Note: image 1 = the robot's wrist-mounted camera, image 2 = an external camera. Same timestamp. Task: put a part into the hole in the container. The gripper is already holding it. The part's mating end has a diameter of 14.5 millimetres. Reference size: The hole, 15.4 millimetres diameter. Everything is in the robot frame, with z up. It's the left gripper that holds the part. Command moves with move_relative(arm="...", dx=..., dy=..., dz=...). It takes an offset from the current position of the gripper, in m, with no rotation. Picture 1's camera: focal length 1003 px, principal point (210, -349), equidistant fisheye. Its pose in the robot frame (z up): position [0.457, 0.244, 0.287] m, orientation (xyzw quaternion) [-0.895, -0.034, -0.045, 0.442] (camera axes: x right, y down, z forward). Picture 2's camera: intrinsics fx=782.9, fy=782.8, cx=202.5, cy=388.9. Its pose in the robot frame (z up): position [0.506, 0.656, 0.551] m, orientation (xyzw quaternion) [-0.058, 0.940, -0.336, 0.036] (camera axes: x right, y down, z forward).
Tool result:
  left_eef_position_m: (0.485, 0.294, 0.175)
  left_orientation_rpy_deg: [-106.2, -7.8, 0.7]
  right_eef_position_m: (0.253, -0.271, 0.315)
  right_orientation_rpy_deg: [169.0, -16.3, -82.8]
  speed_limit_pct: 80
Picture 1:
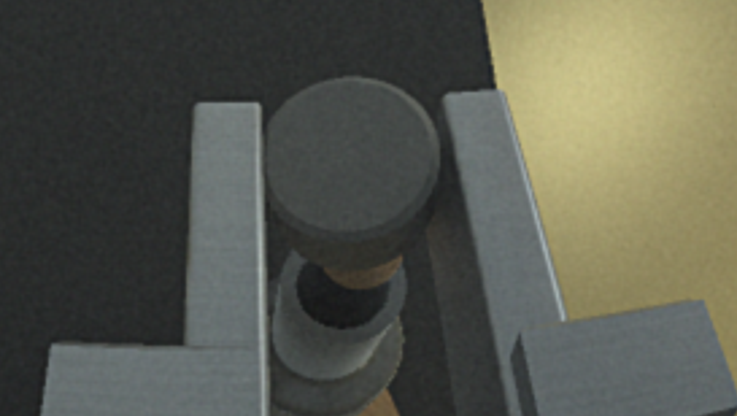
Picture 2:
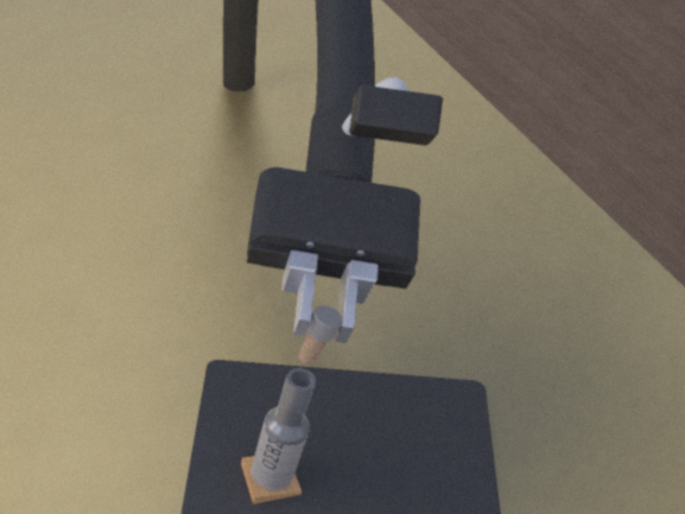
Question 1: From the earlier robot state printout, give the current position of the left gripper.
(0.485, 0.294, 0.175)
